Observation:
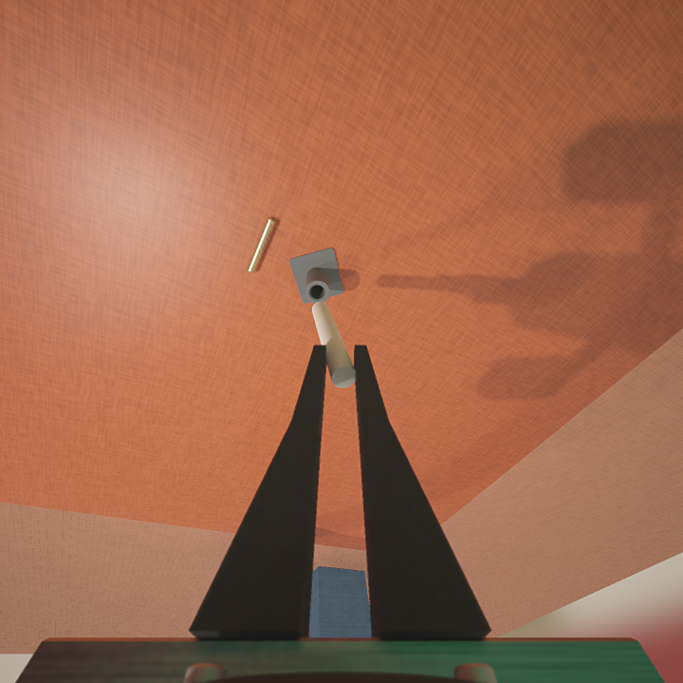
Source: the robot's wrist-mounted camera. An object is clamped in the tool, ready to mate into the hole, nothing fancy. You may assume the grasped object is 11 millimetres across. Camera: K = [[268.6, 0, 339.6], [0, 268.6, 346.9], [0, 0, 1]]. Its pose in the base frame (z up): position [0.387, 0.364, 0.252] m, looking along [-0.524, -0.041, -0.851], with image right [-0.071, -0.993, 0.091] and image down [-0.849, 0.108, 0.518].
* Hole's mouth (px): [317, 292]
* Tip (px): [320, 309]
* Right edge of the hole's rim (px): [324, 292]
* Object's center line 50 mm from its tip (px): [333, 346]
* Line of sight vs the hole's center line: 20°
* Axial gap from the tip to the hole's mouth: 37.3 mm
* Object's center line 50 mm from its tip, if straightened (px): [323, 349]
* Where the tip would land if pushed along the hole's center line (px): [318, 290]

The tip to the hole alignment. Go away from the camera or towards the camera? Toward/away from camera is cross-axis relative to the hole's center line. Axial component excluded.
Away

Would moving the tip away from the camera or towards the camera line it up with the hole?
Away

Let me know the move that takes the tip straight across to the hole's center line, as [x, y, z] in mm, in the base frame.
[-1.8, 1.2, 0.0]

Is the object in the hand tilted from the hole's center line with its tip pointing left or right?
Left

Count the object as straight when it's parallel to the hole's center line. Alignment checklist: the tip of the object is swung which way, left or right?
left

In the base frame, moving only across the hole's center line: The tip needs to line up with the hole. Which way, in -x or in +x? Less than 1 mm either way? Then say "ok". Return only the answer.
-x

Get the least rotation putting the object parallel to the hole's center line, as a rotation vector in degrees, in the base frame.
[-6, -1, 0]

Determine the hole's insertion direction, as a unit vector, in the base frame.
[0.00, 0.00, -1.00]
